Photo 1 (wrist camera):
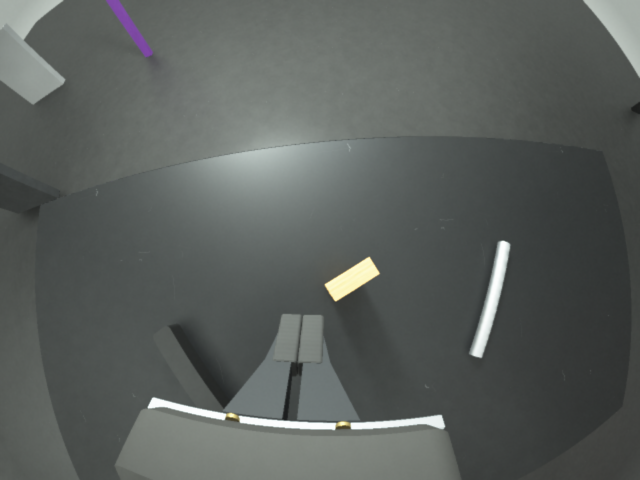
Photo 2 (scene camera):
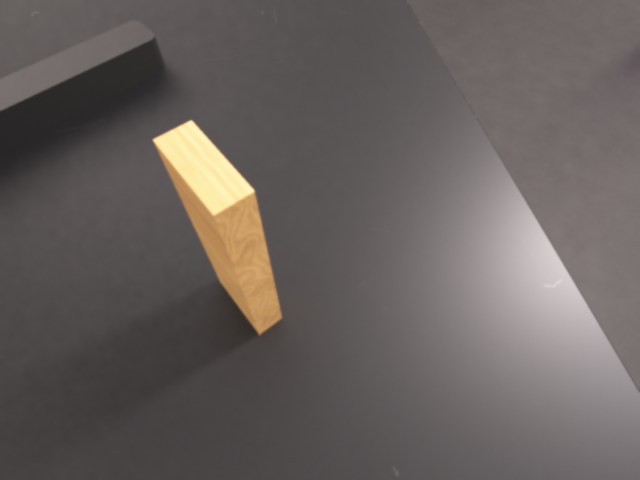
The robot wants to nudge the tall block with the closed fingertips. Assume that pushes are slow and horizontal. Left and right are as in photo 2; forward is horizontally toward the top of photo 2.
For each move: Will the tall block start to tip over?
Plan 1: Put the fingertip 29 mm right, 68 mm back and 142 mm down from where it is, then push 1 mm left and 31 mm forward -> No
